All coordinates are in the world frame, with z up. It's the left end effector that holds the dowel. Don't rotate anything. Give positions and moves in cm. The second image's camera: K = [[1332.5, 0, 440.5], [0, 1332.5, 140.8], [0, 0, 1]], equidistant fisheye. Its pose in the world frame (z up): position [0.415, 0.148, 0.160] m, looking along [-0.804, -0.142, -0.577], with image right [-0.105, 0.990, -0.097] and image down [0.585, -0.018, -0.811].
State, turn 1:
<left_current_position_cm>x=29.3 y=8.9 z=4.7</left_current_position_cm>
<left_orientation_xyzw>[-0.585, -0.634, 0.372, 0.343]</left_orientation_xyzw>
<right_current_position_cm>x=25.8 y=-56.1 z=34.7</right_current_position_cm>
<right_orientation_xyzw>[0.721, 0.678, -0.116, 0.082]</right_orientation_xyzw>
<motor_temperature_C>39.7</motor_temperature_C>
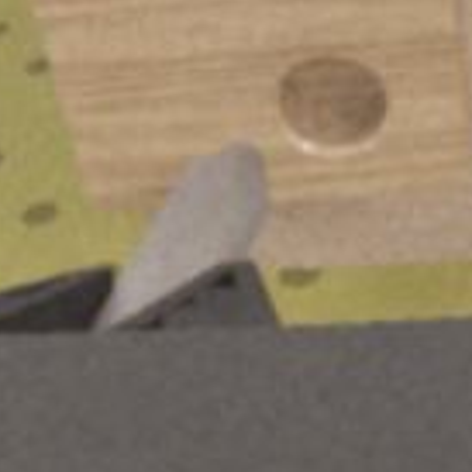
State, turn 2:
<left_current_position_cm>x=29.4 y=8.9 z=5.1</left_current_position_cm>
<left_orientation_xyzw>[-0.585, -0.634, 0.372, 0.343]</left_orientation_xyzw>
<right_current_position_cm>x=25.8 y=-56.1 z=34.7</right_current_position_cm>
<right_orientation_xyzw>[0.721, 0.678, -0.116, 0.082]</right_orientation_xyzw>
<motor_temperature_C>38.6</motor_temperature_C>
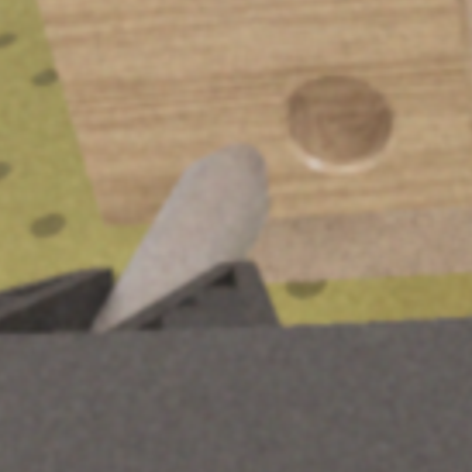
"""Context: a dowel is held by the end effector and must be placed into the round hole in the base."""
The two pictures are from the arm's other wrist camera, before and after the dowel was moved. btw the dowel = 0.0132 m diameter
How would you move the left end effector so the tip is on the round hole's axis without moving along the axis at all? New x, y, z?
x=29.3 y=10.2 z=5.0
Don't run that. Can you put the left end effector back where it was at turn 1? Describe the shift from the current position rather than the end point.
x=-0.1 y=0.0 z=-0.4
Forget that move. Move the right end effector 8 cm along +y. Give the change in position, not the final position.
x=0.0 y=8.0 z=0.0
